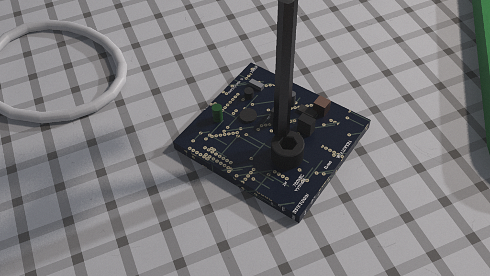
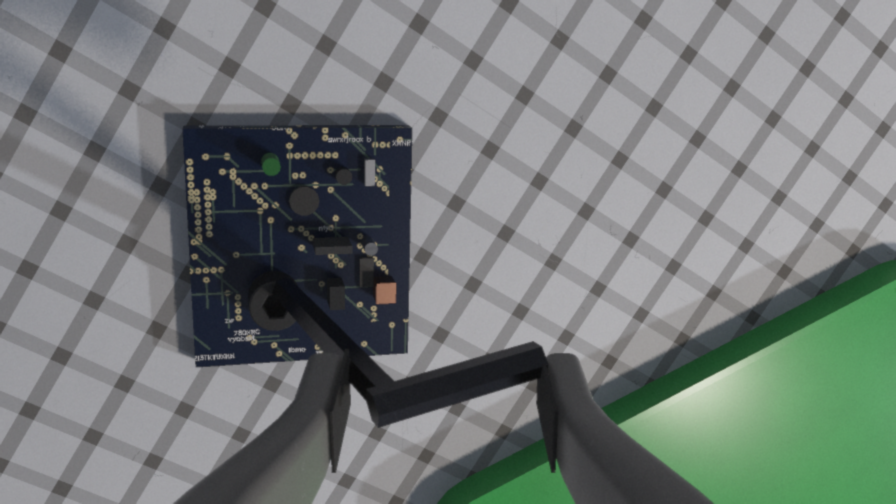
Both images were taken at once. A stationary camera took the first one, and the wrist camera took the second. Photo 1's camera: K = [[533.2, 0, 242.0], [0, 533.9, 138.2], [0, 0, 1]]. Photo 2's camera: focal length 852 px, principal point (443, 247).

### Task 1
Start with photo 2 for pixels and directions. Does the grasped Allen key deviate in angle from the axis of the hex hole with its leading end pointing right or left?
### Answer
left
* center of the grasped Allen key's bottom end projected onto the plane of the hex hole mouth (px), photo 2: (284, 288)

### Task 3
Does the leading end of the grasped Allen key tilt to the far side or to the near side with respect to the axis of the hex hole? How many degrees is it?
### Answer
4° to the far side

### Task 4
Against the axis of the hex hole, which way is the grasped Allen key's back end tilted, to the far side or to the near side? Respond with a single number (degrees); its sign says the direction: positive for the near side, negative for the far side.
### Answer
4

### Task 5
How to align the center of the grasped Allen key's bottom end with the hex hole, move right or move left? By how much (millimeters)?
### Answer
2.8 mm left

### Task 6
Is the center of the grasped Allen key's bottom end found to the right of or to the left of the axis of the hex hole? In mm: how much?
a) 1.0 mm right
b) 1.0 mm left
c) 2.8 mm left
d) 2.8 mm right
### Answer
d
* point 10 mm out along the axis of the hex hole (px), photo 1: (288, 127)
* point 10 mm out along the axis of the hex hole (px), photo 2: (277, 320)
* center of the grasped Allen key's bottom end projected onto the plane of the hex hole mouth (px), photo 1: (281, 134)
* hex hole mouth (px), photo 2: (275, 306)
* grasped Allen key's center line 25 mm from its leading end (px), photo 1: (283, 82)
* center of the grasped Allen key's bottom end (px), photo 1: (281, 133)
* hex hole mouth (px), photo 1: (287, 142)
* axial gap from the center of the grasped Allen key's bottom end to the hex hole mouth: 0.6 mm

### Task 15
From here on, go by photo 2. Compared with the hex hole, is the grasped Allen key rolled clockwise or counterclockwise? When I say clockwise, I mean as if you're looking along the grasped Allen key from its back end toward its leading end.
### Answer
counterclockwise
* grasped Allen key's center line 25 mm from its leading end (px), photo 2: (308, 315)

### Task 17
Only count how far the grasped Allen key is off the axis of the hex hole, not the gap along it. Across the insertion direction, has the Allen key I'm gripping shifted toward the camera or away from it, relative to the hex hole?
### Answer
It has shifted toward the camera.
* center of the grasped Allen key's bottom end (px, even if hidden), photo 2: (284, 289)

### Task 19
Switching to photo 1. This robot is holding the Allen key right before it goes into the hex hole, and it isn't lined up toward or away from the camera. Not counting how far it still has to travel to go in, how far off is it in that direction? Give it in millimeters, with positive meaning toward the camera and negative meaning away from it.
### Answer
-4.4 mm

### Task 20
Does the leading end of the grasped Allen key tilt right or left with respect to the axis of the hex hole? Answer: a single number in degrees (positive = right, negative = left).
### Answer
-1
